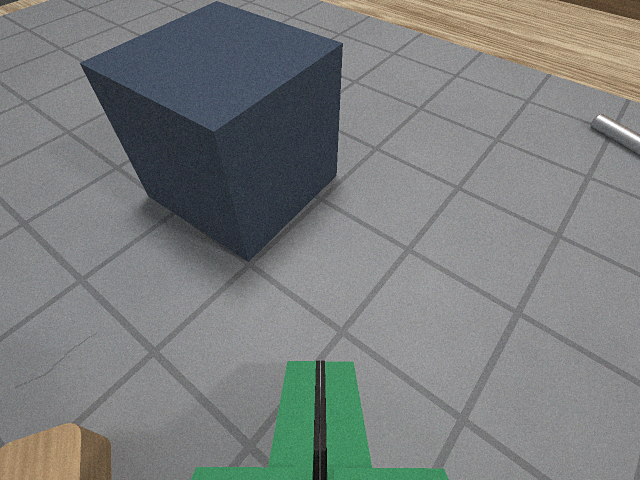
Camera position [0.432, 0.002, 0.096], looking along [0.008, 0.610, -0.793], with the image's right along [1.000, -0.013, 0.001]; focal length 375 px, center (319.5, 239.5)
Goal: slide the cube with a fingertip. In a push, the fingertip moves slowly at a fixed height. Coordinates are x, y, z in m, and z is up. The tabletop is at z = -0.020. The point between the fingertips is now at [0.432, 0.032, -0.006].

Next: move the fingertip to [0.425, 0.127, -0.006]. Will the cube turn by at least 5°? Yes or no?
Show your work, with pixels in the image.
The push goes from [320, 385] to [300, 151].
In the image, it goes mostly up.
The center of mass is at [232, 129]. Projected to the push's height, it's at [239, 160].
The push's line passes right of the center of mass.
Pushing up, right of the center of mass, turns it counterclockwise.
Answer: Yes

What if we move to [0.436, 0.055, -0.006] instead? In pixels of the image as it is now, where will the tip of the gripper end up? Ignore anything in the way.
[332, 306]
